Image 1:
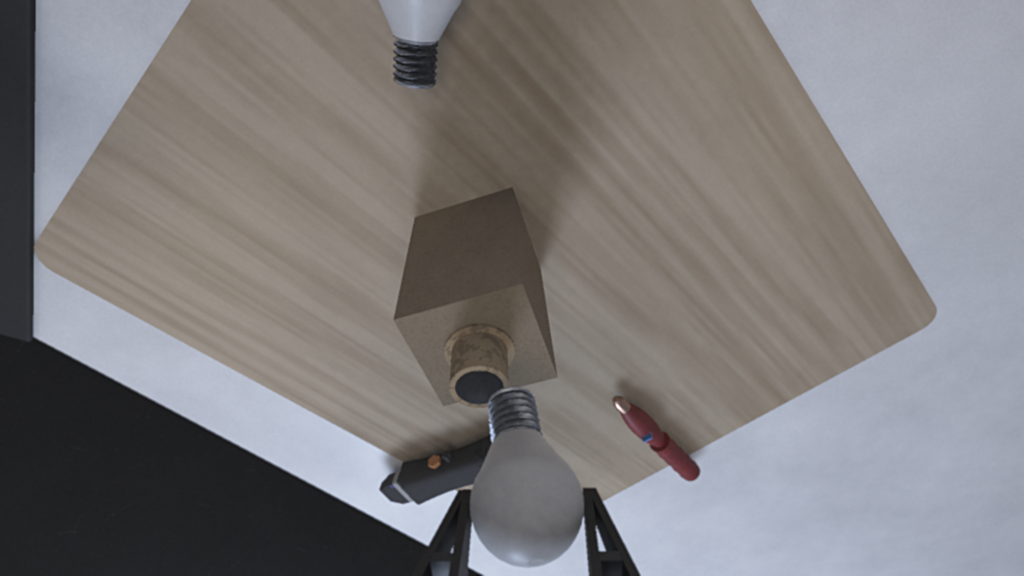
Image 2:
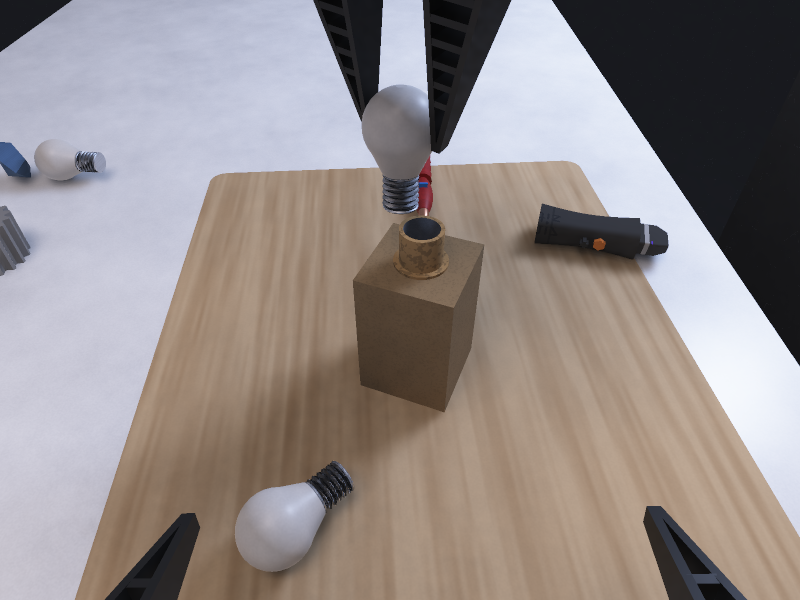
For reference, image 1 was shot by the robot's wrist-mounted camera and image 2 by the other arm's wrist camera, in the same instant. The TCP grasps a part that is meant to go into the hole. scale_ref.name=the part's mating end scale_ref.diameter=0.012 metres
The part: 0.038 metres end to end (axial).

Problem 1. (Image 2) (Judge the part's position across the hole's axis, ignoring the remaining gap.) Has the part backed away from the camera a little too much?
Yes
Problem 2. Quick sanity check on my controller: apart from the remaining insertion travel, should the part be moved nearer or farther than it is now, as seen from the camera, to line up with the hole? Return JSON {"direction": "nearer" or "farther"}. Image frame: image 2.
{"direction": "nearer"}
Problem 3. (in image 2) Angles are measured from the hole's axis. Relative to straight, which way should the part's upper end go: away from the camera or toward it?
Its upper end should go toward the camera.
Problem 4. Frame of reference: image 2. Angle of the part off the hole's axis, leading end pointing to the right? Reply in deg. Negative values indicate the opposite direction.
0
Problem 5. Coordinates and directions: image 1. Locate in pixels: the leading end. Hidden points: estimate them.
(511, 400)
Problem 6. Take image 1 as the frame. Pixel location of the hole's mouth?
(479, 387)
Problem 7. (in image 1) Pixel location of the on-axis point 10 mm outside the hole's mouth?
(479, 418)
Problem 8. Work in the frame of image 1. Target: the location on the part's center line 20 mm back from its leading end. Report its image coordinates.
(522, 475)
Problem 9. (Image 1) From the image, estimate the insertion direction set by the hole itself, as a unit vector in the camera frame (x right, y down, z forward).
[-0.04, -0.59, 0.81]
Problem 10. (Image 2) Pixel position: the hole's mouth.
(422, 228)
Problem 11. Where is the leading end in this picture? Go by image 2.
(400, 206)
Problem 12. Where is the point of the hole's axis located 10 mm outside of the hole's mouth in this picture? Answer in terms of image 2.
(422, 202)
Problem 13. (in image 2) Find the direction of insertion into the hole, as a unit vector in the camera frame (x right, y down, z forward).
[0.00, 0.73, 0.68]
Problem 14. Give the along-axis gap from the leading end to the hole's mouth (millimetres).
6.0
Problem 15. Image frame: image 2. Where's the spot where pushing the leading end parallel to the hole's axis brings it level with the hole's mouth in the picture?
(400, 221)
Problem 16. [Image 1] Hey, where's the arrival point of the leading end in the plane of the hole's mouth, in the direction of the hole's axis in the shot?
(510, 382)
